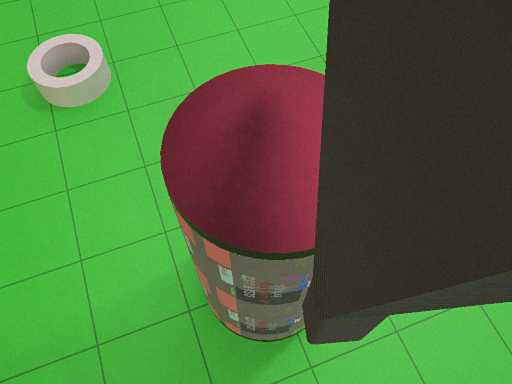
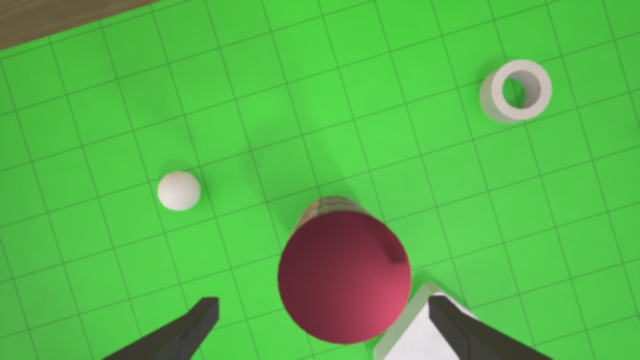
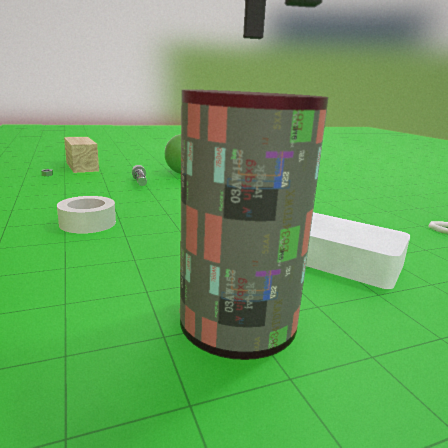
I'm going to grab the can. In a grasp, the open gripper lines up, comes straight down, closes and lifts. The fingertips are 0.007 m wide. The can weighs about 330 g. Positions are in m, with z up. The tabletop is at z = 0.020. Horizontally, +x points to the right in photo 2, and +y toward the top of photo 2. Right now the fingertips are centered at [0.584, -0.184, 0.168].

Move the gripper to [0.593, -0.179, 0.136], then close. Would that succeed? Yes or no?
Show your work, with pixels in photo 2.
Open fingertips: [258, 271] and [423, 270]
Their height above the table: 0.116 m
Way in: clear.
The fingers overlap it by 0.006 m from their tips.
Width at the pads: 0.065 m
Once gripped, the pads press on it head-on.
Weight: about 330 g
Center of mass: [337, 248], 0.002 m horizontally from the middle of where it's gripped
The pads can hold that.
Answer: Yes

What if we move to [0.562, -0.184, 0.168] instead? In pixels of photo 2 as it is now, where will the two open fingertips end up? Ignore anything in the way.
[166, 308] and [373, 306]

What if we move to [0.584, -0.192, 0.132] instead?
[243, 293] and [403, 292]

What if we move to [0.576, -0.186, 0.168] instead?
[199, 312] and [407, 311]

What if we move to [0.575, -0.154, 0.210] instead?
[134, 262] and [450, 260]

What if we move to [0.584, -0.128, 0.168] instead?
[219, 169] and [428, 167]

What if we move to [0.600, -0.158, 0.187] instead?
[249, 255] and [495, 254]

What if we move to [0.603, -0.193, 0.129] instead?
[281, 293] and [439, 292]
